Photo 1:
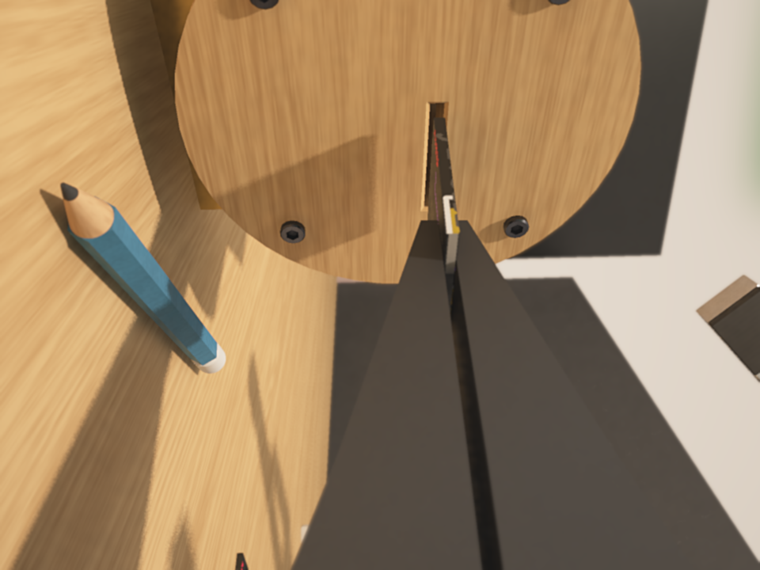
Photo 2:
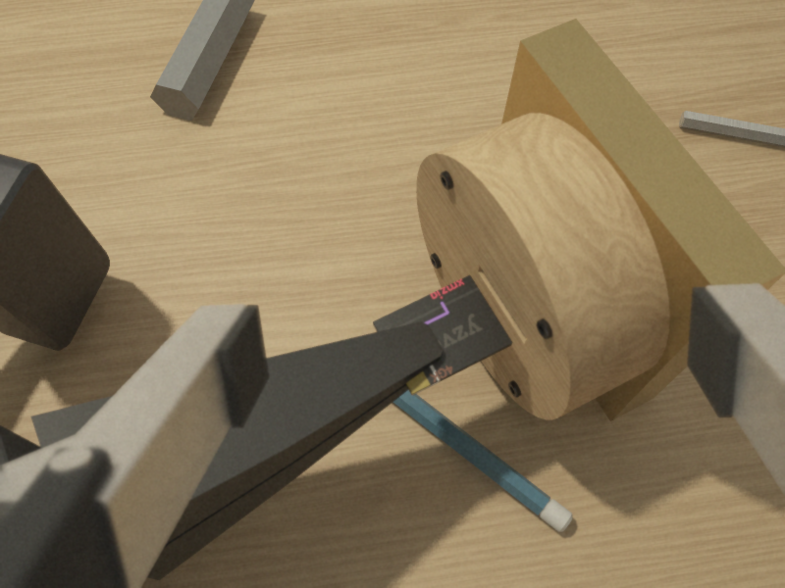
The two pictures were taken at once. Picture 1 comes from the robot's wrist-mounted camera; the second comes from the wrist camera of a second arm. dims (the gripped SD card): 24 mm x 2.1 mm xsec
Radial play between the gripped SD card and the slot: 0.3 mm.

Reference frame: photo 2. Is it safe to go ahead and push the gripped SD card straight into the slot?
Yes. It's lined up and straight, so push it straight in.
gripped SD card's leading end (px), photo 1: (435, 170)
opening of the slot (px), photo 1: (433, 160)
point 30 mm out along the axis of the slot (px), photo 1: (450, 265)
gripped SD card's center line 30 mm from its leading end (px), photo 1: (446, 280)
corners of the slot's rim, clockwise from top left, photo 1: (430, 105), (445, 104), (437, 208), (424, 209)
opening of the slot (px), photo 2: (501, 304)
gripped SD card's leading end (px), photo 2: (490, 309)
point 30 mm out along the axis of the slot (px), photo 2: (409, 348)
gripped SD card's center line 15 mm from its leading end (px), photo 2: (445, 331)
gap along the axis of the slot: 3.6 mm
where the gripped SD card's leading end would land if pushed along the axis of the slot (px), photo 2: (501, 304)
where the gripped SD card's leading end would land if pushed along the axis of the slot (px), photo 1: (433, 160)
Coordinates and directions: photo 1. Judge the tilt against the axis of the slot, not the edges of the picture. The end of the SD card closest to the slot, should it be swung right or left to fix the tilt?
It should be swung left.
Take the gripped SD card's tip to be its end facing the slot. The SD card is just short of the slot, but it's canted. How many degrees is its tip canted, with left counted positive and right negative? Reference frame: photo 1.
-2°
